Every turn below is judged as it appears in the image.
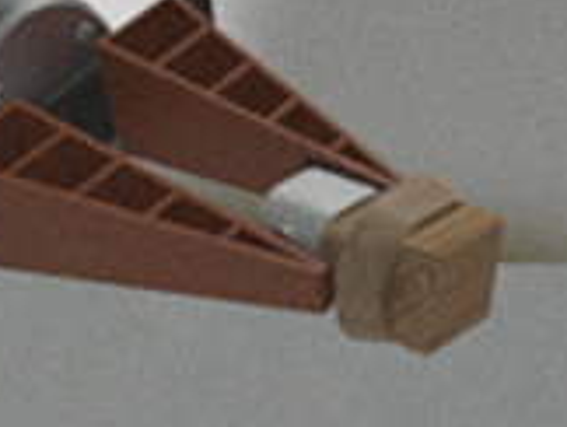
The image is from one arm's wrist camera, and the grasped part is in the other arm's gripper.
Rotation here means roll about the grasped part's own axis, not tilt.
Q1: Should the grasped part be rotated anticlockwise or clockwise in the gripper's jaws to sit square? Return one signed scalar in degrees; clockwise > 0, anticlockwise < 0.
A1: -10.6

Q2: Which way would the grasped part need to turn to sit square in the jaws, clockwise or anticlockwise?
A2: anticlockwise
